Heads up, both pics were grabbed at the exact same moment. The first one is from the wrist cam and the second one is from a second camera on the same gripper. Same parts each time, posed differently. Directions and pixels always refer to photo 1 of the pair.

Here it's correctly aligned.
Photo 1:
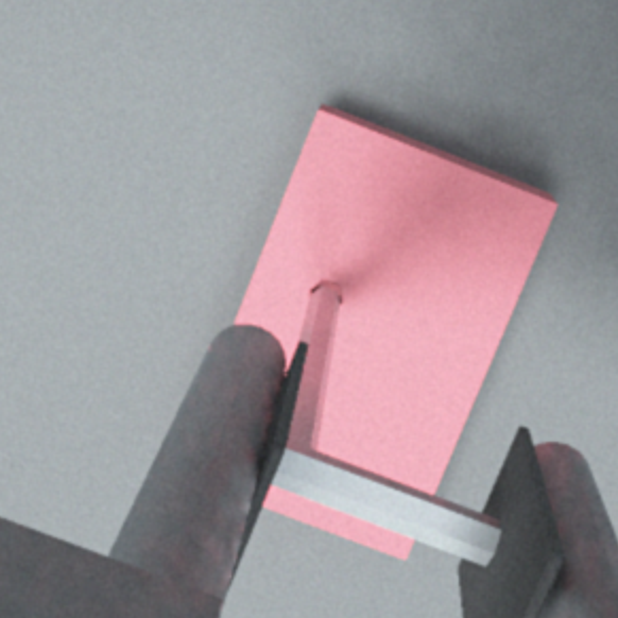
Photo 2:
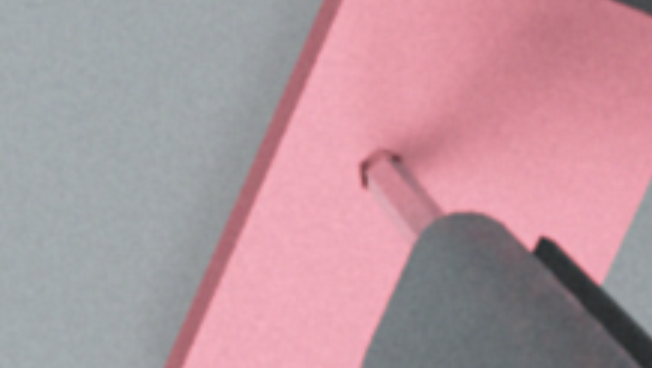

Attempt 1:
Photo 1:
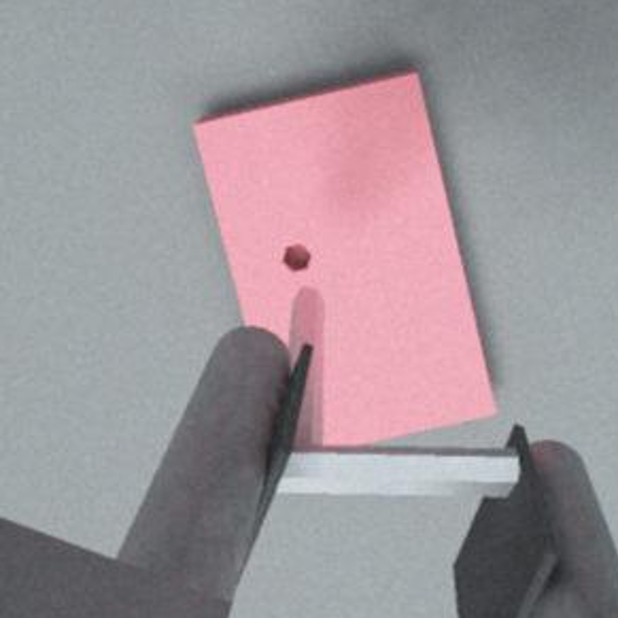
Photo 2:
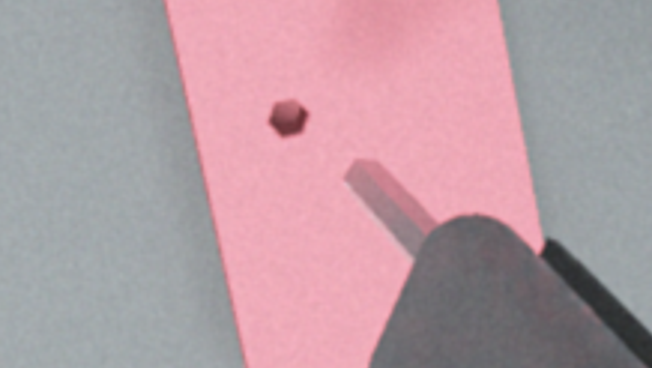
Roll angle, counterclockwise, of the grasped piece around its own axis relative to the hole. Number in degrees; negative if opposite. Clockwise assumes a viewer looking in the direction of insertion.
-16
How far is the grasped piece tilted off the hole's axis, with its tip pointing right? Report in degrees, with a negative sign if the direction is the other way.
-3
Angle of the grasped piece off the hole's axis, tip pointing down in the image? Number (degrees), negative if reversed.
1
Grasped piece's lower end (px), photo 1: (308, 300)

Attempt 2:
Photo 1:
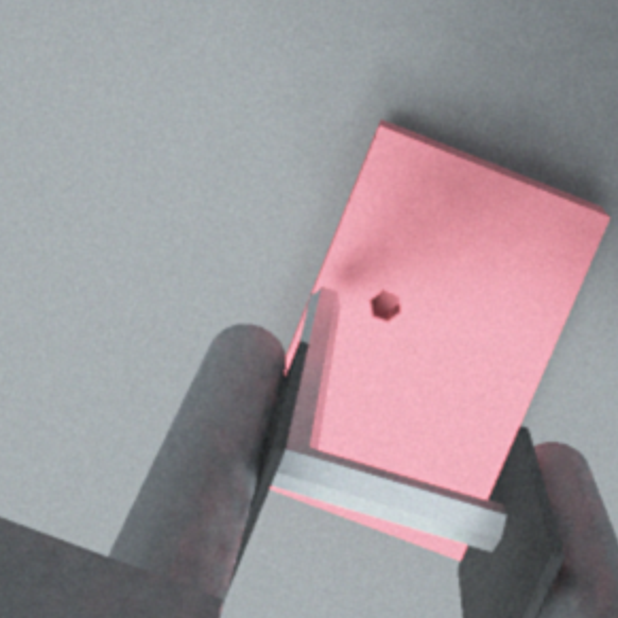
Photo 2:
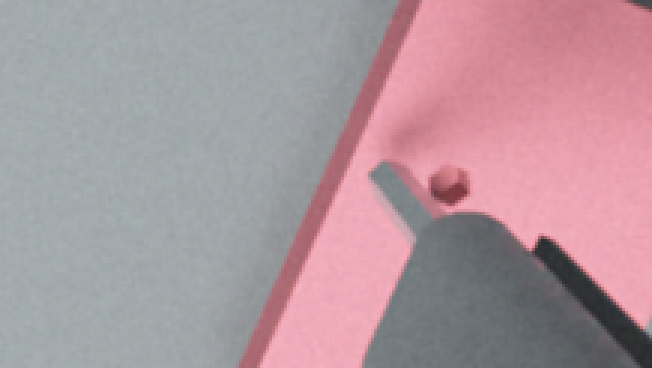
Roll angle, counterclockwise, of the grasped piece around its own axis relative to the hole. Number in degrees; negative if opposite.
4
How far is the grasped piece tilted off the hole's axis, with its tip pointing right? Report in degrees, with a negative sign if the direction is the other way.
0
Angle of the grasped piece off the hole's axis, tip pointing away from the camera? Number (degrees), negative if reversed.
0
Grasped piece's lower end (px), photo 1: (325, 301)

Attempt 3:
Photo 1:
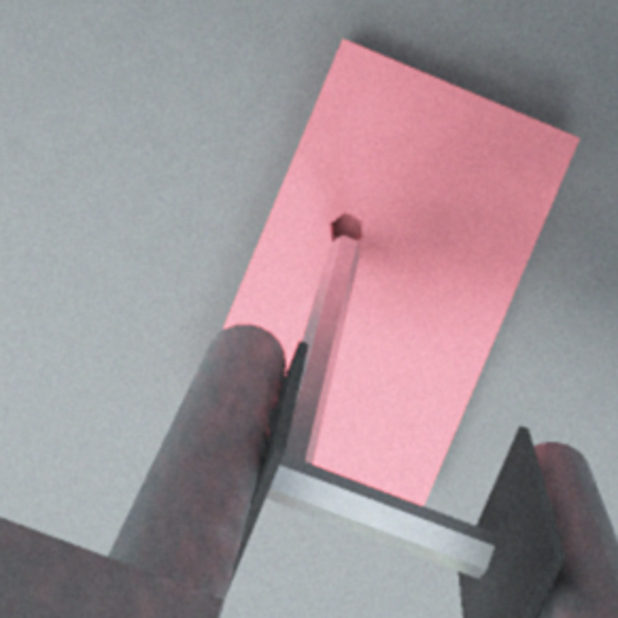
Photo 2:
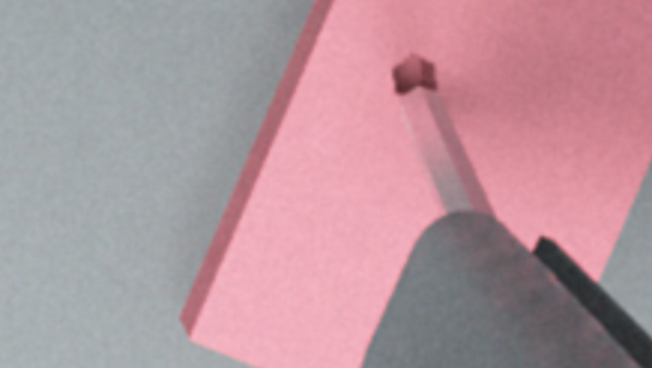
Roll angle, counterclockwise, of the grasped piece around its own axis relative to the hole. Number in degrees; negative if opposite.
1
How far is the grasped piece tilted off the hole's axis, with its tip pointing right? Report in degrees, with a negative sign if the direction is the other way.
5
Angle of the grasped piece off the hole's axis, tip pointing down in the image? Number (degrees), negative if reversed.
-14
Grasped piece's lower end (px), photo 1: (345, 249)
